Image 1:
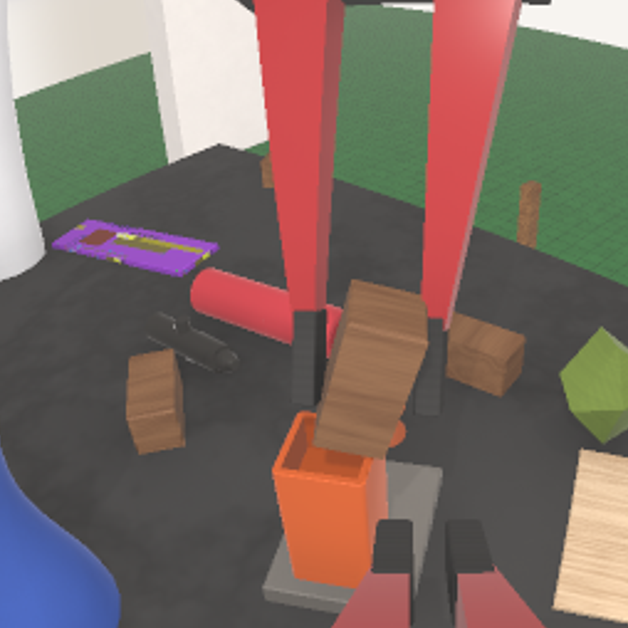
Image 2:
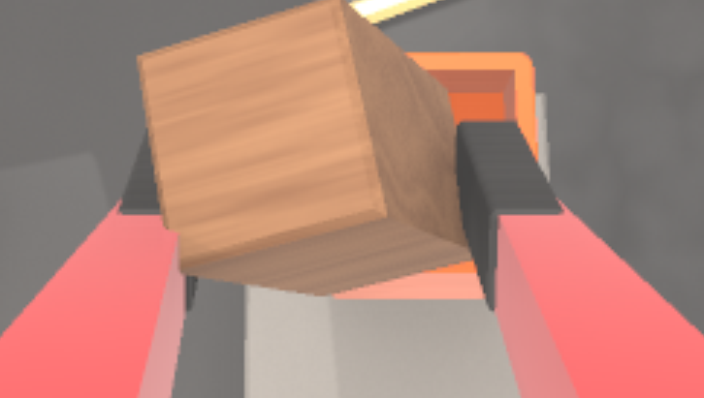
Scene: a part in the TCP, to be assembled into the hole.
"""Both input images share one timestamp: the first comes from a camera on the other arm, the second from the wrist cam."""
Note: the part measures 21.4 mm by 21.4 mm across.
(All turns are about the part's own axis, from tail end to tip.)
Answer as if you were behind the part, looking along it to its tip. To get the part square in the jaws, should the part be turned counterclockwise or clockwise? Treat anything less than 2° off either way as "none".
clockwise

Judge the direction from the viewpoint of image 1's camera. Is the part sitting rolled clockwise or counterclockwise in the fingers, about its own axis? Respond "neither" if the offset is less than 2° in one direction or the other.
counterclockwise

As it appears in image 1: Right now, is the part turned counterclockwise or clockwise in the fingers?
counterclockwise

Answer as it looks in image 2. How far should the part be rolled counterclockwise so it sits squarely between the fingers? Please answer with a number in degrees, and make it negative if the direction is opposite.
-12
